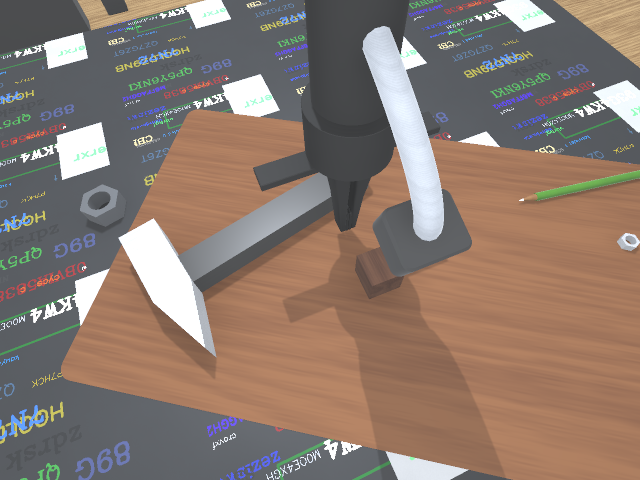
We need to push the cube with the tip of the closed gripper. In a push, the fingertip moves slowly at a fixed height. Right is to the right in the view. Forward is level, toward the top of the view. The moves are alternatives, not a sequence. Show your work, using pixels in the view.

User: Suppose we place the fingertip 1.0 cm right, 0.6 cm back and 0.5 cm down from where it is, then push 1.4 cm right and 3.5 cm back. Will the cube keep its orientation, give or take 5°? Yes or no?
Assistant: Center of mass: [378, 271]
Path: [357, 232] to [376, 269]
The line of the push goes through the center of mass.
That leaves almost no lever to turn it.
Answer: Yes

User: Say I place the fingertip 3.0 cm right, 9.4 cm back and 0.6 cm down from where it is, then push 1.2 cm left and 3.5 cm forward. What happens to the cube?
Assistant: Center of mass: [378, 271]
Path: [387, 331] to [369, 289]
Looking along the push, its line passes 1.2 cm left of the center of mass.
Pushing on the left turns it clockwise.
Answer: It slides, and turns clockwise by about 20° (seen from above).

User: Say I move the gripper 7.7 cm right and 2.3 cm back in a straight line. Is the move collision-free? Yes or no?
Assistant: Path of the gripper's tip: [345, 223] to [437, 246]
Height above the table: 1.5 cm to 1.5 cm
Nothing is in the way.
Answer: Yes
